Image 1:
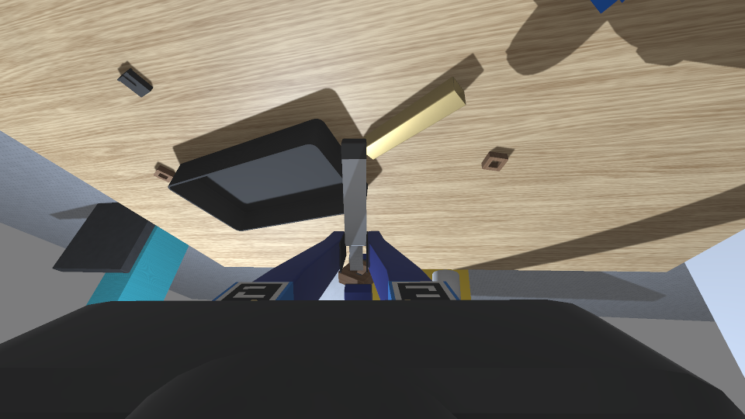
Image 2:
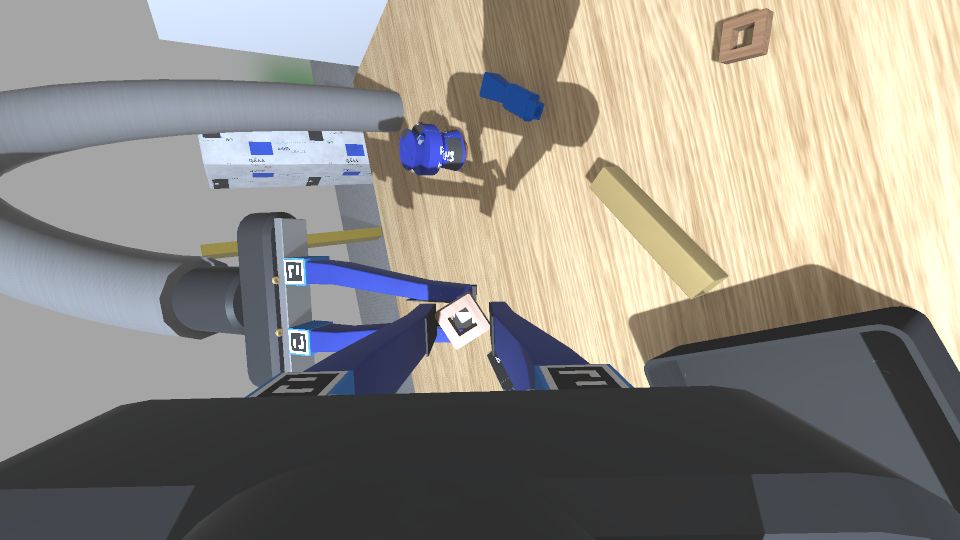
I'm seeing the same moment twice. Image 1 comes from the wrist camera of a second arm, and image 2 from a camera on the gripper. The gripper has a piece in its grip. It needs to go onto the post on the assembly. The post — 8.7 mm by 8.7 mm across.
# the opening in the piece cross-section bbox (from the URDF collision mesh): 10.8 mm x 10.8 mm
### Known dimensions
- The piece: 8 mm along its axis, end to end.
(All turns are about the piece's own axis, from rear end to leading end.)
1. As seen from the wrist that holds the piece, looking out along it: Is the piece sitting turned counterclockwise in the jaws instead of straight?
yes
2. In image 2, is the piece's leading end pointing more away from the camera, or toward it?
away
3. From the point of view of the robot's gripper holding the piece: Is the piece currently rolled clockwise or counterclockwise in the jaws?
counterclockwise
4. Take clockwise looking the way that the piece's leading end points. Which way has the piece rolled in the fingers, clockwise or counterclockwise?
counterclockwise
